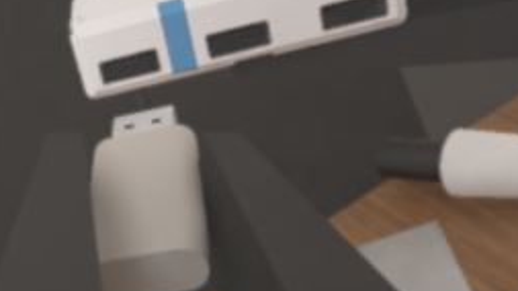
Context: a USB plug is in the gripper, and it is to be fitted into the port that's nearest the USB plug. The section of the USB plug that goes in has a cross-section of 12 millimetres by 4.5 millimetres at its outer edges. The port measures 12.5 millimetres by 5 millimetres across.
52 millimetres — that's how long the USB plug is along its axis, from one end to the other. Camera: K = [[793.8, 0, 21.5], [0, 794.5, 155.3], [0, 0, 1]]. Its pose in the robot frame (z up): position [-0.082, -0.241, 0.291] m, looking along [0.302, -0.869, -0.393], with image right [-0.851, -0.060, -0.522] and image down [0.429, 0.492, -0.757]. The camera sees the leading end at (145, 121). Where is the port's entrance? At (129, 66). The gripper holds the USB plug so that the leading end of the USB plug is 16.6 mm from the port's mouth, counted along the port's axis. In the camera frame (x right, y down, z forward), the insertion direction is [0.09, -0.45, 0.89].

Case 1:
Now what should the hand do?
Swing the USB plug's tail end 3° right, pivoting on its leading end. Shift the USB plug 0.21 cm left and 0.57 cm toward the camera. Then push it straight in.

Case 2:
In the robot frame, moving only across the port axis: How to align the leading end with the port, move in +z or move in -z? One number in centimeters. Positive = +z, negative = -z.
+0.61

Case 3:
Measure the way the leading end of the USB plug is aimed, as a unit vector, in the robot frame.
[-0.05, -1.00, -0.06]

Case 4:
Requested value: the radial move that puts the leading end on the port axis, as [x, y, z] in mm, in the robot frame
[-0.2, -0.3, 6.1]

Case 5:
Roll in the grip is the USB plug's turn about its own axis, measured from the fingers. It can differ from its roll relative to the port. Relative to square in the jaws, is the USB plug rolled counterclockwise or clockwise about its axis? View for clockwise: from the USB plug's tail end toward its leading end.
counterclockwise

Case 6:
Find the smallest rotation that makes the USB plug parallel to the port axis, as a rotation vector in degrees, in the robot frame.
[-1, 0, 3]
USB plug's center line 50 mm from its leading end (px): (144, 267)
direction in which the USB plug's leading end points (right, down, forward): [0.14, -0.46, 0.88]
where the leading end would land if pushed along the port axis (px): (141, 90)
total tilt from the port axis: 3°
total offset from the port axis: 0.61 cm
